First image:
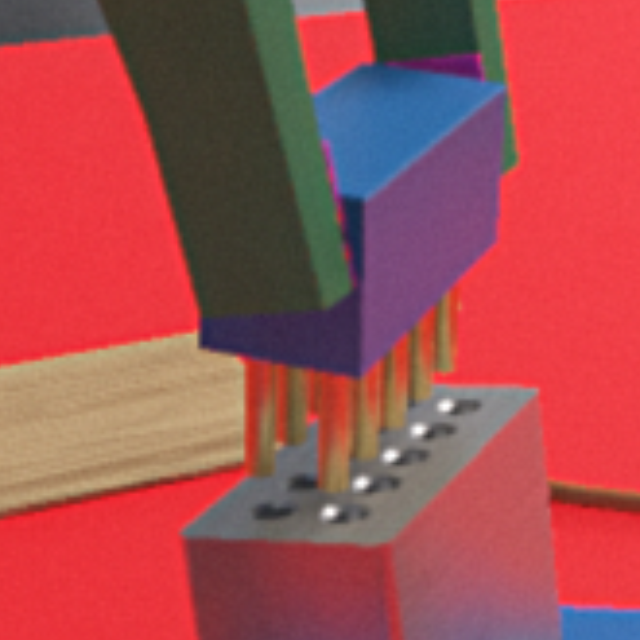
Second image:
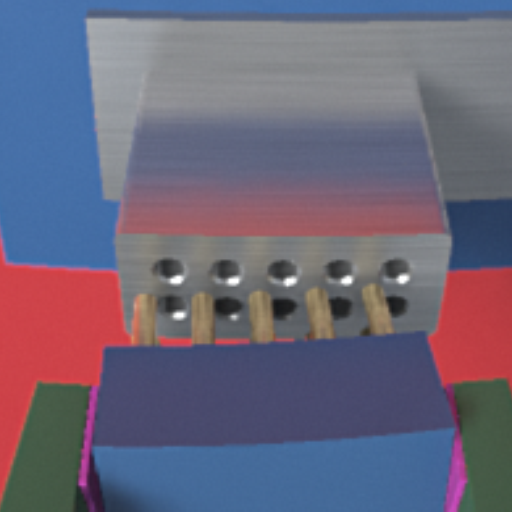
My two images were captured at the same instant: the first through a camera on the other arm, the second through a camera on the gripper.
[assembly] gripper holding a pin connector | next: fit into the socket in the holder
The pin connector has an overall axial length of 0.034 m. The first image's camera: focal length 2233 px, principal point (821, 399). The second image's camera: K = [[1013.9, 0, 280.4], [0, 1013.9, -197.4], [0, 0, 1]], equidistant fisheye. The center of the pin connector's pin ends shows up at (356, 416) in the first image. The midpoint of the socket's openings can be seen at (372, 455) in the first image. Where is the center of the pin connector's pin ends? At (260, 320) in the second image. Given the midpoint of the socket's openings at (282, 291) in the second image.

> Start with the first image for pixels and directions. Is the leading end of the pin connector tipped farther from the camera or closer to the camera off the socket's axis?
farther
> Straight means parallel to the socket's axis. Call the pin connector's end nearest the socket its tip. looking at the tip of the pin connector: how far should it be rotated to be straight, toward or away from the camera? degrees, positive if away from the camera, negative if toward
-7°
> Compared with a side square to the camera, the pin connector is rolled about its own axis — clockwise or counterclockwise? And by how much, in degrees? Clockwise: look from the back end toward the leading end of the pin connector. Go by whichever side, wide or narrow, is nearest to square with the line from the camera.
clockwise, 22 degrees
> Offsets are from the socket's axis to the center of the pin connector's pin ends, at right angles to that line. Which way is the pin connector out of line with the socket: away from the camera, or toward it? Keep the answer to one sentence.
It is out of line away from the camera.
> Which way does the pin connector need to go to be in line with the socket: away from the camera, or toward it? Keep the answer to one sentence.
It needs to go toward the camera.
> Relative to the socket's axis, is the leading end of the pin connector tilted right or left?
left
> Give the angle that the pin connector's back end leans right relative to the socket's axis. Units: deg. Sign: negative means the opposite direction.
7
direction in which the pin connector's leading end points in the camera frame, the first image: [-0.11, 0.90, 0.42]
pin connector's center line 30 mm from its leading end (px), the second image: (274, 470)
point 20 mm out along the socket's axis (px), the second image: (284, 399)
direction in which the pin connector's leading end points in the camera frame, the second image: [-0.07, -0.18, 0.98]
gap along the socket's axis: 3.3 mm
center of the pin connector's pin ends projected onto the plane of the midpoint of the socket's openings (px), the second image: (260, 303)
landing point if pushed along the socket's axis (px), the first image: (360, 444)
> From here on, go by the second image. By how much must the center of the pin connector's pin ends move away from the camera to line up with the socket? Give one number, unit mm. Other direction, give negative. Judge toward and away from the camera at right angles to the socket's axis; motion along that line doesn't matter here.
-2.7
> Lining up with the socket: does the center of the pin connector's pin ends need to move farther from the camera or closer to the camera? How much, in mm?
closer, 2.7 mm
